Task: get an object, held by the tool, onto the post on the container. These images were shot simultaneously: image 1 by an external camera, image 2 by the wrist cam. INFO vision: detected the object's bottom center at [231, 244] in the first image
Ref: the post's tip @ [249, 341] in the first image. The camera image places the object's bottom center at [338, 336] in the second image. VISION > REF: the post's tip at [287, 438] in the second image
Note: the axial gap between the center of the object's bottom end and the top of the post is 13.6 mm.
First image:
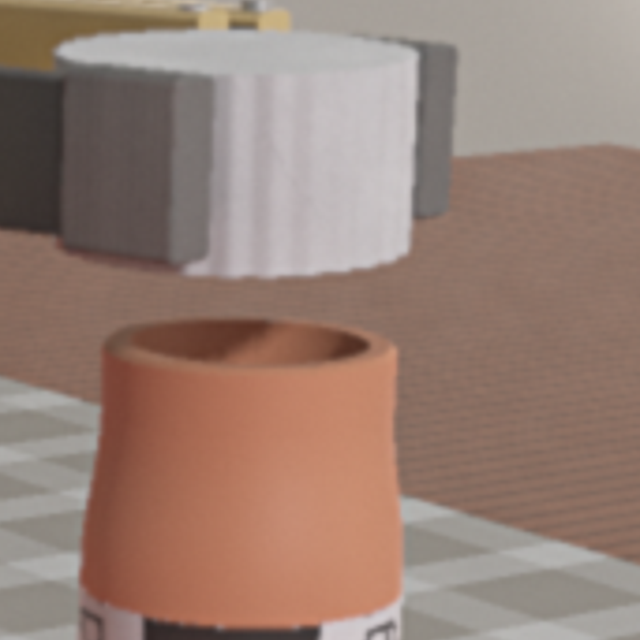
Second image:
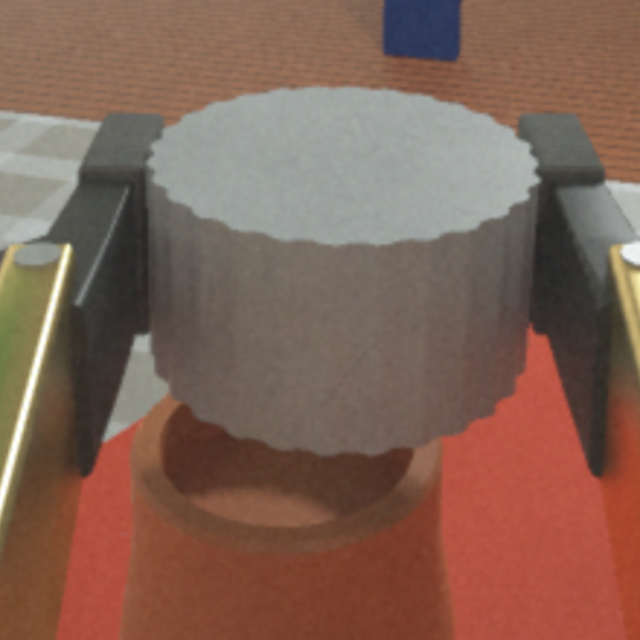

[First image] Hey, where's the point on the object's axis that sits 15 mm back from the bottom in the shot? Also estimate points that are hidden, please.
[233, 126]
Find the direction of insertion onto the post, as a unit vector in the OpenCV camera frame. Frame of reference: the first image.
[-0.02, 0.93, 0.38]
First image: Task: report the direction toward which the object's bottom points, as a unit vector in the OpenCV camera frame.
[0.00, 0.92, 0.39]
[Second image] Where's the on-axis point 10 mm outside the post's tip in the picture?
[286, 367]
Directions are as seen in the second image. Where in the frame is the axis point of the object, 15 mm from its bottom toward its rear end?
[341, 225]
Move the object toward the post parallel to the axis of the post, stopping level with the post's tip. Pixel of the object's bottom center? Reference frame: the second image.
[338, 433]
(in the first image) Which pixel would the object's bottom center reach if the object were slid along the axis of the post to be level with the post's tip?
[227, 349]
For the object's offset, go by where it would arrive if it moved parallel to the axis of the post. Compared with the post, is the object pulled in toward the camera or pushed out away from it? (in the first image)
Pulled in
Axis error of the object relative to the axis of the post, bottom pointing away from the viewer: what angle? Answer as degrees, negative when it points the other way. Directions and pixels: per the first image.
0.9
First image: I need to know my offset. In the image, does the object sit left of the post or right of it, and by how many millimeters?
Left of it, 2.9 mm
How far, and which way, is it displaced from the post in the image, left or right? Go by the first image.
2.9 mm left
